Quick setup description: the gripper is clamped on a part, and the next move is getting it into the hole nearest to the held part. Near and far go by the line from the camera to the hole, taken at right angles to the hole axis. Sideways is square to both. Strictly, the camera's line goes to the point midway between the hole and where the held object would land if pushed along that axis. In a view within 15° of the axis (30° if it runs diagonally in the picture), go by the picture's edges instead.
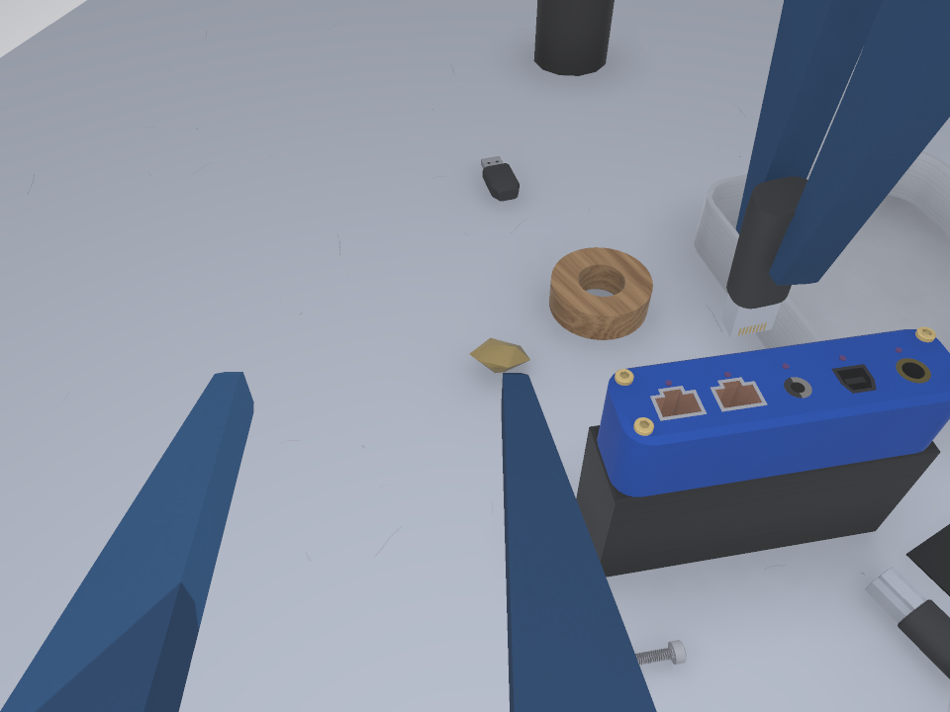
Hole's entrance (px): (738, 396)
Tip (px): (746, 324)
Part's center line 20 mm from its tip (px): (760, 278)
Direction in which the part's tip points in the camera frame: [0.12, 0.56, 0.82]
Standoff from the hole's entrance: 30.0 mm
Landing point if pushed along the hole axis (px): (720, 392)

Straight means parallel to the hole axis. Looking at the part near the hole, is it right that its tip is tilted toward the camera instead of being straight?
No

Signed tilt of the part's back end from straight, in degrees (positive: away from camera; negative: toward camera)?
-9°

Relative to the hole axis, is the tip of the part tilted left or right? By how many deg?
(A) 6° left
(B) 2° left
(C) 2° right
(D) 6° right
C

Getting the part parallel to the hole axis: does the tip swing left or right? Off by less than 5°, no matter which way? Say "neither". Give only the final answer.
neither

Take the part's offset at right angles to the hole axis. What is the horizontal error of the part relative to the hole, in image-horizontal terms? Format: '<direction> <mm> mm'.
left 5.4 mm

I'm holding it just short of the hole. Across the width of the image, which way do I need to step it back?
To the right.
